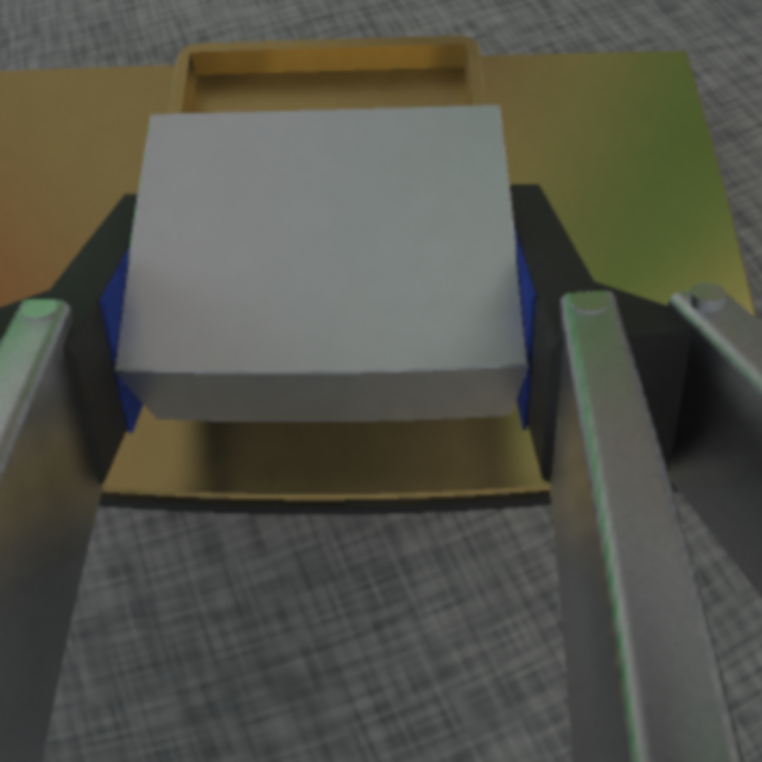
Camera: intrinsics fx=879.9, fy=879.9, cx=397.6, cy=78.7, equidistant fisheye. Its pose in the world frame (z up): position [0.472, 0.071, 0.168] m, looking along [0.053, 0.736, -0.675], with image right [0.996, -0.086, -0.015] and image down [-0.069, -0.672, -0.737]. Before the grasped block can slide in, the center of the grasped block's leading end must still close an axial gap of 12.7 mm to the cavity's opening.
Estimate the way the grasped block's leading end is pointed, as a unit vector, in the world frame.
[0.01, 0.16, -0.99]
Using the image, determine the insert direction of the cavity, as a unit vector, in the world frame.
[0.01, 0.16, -0.99]
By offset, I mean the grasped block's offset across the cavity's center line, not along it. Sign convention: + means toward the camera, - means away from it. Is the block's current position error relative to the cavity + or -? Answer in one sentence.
The error is +.
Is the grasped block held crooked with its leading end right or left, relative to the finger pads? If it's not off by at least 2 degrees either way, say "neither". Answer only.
neither
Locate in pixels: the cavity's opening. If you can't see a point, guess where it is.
(324, 139)
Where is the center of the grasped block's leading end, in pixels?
(331, 298)
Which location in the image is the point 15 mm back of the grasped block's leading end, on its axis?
(324, 257)
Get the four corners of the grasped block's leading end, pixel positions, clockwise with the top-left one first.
(181, 190), (488, 183), (510, 415), (157, 419)
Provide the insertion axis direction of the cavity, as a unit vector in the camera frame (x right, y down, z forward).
[0.01, 0.62, 0.78]
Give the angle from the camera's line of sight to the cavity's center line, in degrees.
35 degrees
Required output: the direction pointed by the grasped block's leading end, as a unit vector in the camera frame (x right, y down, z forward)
[0.01, 0.62, 0.78]
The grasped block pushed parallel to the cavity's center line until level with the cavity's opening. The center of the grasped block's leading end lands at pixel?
(337, 327)
